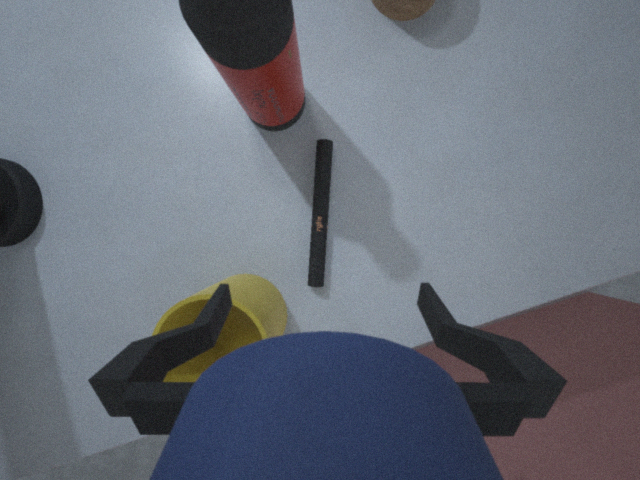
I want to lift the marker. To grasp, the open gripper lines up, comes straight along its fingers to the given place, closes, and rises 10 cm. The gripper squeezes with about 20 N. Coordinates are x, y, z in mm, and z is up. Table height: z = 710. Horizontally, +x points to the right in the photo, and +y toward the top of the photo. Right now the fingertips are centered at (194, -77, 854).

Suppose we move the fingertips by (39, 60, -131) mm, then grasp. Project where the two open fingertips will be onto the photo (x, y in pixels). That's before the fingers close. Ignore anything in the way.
(317, 199) and (413, 199)

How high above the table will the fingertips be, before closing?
12 mm

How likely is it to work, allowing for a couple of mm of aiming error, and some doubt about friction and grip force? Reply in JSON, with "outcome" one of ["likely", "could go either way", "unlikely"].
{"outcome": "unlikely"}
